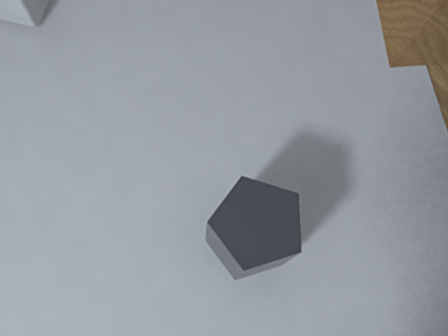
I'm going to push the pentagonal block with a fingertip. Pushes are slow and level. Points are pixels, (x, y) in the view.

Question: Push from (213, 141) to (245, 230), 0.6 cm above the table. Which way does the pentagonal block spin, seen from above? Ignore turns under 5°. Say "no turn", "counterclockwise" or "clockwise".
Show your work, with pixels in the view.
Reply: In the view, it goes mostly down.
The center of mass is at (252, 232). Projected to the push's height, it's at (248, 238).
The push's line passes through the center of mass.
Pushing down, through the center of mass, slides it with almost no turn.
Answer: no turn
